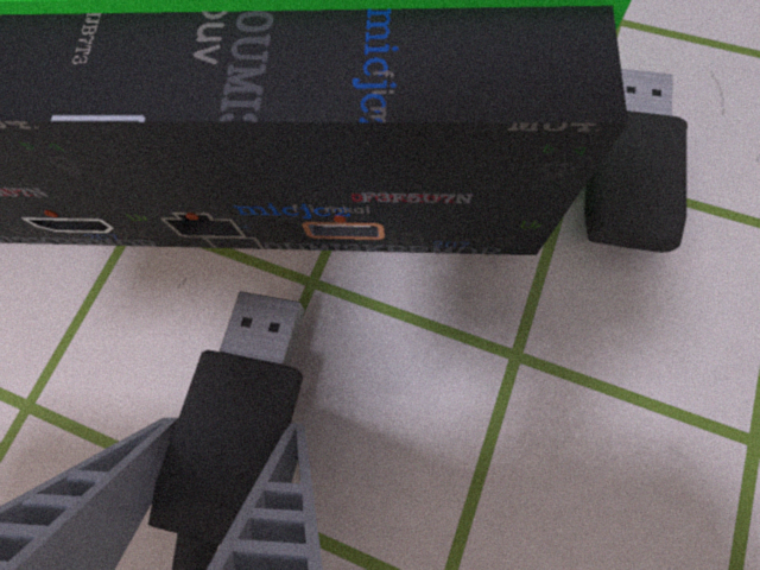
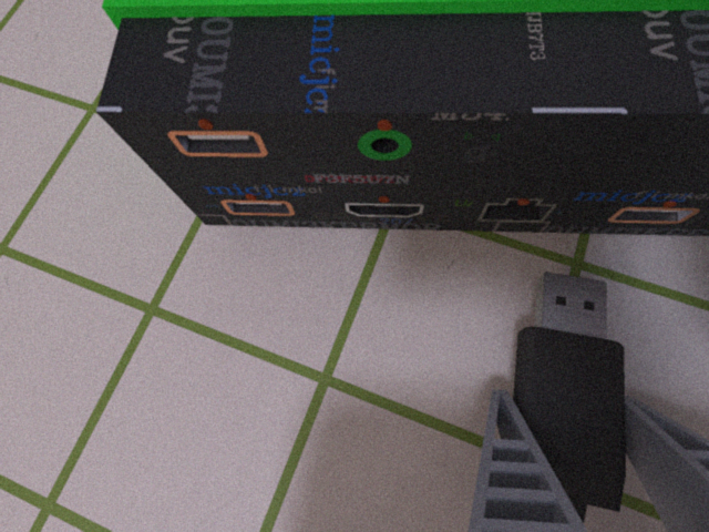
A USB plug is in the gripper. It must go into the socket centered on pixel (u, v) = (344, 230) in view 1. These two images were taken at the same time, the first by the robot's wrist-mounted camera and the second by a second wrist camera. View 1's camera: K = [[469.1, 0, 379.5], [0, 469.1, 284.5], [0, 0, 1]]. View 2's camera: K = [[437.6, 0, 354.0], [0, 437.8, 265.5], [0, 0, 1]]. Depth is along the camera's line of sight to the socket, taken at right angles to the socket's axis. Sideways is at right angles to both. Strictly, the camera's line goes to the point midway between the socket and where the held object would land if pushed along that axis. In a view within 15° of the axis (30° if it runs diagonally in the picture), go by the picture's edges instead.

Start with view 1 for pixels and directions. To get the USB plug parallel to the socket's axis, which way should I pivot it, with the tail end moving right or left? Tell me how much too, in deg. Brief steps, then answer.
Tip at (272, 300)
30 mm back along its center line: (221, 466)
If it were straight, that would be at (251, 469)
The difference has a component of 30.0 px left
At about 6.13 px/mm, that's 30.0 / 6.13 = 4.9 mm
Its tail end leans asin(4.9 / 30) = 9° that way, so its tip points right
Answer: Right, 9°
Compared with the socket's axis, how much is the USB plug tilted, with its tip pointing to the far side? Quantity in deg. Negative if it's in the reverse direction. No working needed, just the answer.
2
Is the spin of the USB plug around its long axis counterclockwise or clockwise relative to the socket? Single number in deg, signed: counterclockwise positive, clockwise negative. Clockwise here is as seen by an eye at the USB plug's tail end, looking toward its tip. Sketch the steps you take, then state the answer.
Across its tip, its midline runs from (242, 294) to (302, 305)
Matched to the socket, that would run from (242, 294) to (302, 305)
So it's rolled about 0°
Answer: 0
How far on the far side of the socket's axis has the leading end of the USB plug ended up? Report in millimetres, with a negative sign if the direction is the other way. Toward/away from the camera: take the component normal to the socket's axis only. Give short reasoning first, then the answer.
View 1: tip at (272, 300), socket at (344, 230)
View 2: tip at (571, 280), socket at (652, 215)
Let g be the gap along the axis, d the offset away from view 1's camera, and s the offset to the right in view 1
s ≈ -11.7 mm
In view 1 it looks 14.2 mm out along the axis: 0.91 g + 0.41 d + 0.03 s = 14.2
In view 2 it looks -15.2 mm across the axis (right is positive): -0.72 d + 0.69 s = -15.2
Solving: g = 11.5 mm, d = 9.9 mm
Answer: 9.9
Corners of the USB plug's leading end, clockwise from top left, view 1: (238, 290), (300, 301), (305, 309), (246, 298)
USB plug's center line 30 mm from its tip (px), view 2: (566, 435)
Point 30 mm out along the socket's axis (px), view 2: (679, 374)
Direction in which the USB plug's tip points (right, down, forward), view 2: [0.20, -0.91, 0.36]
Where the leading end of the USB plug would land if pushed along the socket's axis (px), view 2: (565, 227)
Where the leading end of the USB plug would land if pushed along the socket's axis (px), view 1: (279, 243)
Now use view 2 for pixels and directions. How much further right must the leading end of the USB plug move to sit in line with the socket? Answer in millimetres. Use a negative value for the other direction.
15.3
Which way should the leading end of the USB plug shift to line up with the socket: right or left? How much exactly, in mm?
Right, 15.3 mm
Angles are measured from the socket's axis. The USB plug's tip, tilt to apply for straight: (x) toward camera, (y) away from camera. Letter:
x
